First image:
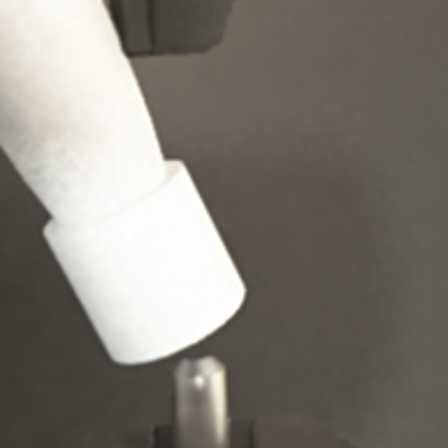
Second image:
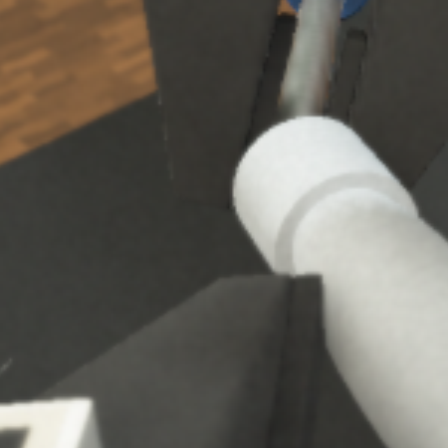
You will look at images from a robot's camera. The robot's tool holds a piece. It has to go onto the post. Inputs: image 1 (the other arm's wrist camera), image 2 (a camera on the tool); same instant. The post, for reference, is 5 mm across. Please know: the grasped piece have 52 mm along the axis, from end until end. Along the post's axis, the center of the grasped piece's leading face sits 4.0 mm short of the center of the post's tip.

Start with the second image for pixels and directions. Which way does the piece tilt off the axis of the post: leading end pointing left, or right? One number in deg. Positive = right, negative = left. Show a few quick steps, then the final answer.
Leading end at (301, 180)
30 mm back along its center line: (430, 348)
If it were straight, that would be at (264, 384)
The difference has a component of 157.5 px right
At about 13.83 px/mm, that's 157.5 / 13.83 = 11.4 mm
Its rear end leans asin(11.4 / 30) = 22° that way, so its leading end points left
=> -22

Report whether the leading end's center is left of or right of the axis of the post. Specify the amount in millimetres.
Right, 1.3 mm

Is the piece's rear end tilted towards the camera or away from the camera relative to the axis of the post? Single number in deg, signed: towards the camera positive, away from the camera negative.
+7

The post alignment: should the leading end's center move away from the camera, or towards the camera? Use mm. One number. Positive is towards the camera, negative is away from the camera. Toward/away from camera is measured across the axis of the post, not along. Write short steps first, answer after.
The second image: leading end at (301, 180), post at (284, 192)
The first image: leading end at (178, 323), post at (195, 356)
Let g be the gap along the axis, d the offset away from the second image's camera, and s the offset to the right in the second image
s ≈ 1.3 mm
In the second image it looks -1.3 mm out along the axis: 0.5 g + 0.87 d - 0.01 s = -1.3
In the first image it looks 2.9 mm out along the axis: 0.97 g + 0.26 d = 2.9
Solving: g = 4.0 mm, d = -3.8 mm
=> -3.8
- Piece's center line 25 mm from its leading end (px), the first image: (39, 57)
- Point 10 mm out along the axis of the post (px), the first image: (188, 245)
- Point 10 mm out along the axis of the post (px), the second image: (272, 249)
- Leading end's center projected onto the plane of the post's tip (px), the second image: (305, 159)
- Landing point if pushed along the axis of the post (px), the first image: (181, 369)
